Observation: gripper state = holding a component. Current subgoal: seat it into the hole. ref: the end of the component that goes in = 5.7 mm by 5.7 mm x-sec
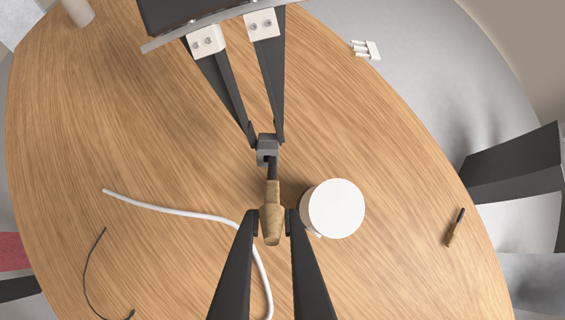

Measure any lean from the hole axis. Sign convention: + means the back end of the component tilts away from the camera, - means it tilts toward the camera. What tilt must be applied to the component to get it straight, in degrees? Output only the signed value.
+2

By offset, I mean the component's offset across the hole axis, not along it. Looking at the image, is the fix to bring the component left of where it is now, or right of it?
The fix is to bring it left.
